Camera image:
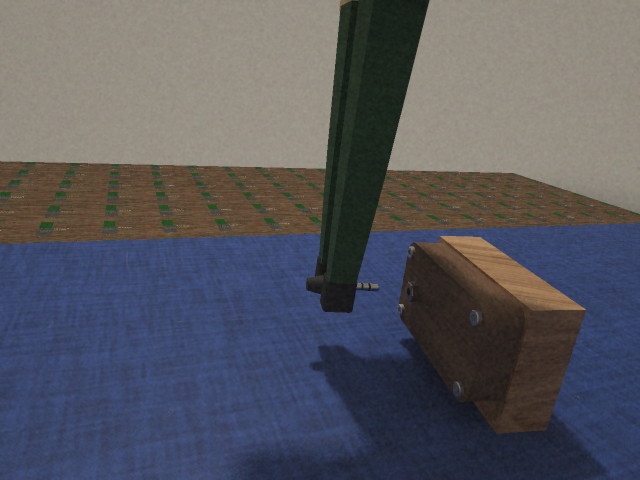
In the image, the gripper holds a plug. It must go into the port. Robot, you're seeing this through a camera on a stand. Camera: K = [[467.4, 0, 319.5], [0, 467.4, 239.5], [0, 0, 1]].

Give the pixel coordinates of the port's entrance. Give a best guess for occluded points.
x=408, y=291

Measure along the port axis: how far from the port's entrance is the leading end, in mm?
15.9 mm

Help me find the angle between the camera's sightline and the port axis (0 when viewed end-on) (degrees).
67

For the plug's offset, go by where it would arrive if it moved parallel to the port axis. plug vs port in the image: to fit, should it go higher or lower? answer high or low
low

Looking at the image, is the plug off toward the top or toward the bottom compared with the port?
It's off toward the top of the image.

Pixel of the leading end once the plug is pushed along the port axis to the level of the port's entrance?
x=409, y=287

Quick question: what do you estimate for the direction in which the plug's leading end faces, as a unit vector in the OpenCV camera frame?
[0.98, 0.07, 0.19]

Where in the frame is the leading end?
x=378, y=287

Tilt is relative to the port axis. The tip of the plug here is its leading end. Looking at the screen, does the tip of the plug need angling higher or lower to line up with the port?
Higher

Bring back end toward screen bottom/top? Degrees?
Toward screen bottom, 3°

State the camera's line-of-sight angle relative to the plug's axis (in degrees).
71
